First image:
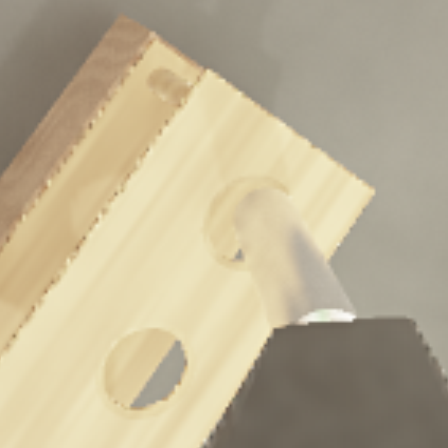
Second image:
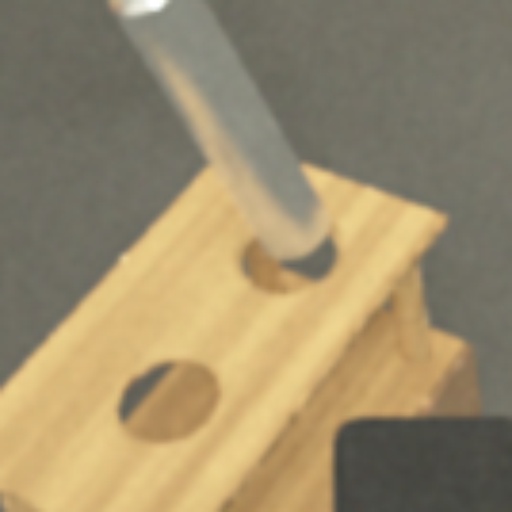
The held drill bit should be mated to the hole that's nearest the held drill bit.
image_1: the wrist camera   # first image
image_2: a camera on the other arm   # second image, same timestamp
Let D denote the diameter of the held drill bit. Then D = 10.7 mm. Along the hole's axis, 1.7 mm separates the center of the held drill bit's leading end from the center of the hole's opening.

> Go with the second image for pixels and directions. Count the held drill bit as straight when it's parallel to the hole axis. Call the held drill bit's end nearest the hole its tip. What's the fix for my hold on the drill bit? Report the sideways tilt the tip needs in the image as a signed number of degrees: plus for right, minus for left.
-14°
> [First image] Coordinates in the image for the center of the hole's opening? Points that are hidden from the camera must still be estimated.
(250, 223)
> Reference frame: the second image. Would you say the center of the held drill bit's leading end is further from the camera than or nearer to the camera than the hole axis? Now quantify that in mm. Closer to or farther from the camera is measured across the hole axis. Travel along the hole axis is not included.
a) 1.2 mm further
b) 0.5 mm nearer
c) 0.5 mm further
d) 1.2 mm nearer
a
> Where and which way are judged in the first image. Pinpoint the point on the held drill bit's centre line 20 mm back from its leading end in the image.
(285, 261)
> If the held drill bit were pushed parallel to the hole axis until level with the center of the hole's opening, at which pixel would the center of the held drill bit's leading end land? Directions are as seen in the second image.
(300, 243)
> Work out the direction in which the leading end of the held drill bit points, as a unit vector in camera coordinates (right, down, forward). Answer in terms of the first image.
[-0.19, -0.19, 0.96]
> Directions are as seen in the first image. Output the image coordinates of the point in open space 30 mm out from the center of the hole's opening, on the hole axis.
(331, 290)
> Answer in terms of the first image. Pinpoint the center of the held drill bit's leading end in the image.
(264, 217)
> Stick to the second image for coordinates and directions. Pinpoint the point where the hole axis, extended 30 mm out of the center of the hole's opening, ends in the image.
(253, 96)
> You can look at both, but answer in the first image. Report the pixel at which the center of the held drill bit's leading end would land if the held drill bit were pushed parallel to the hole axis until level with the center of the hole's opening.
(260, 213)
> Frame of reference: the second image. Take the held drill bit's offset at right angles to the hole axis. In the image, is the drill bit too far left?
No
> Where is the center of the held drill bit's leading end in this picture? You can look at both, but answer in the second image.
(298, 235)
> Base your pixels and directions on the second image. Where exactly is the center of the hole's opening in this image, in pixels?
(288, 252)
